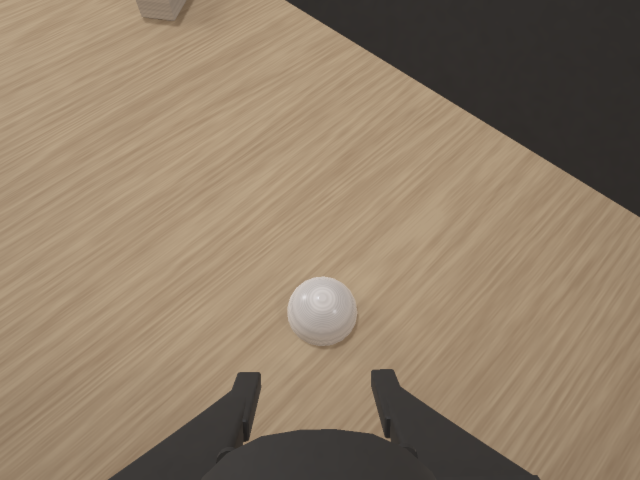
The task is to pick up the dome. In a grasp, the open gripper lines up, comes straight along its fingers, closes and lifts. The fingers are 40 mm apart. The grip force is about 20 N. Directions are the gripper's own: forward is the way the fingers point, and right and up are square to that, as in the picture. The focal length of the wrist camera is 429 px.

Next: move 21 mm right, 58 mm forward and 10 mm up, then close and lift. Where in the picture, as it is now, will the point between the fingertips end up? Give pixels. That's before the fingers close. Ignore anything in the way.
(357, 303)

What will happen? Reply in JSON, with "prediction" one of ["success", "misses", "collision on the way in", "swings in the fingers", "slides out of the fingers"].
{"prediction": "collision on the way in"}
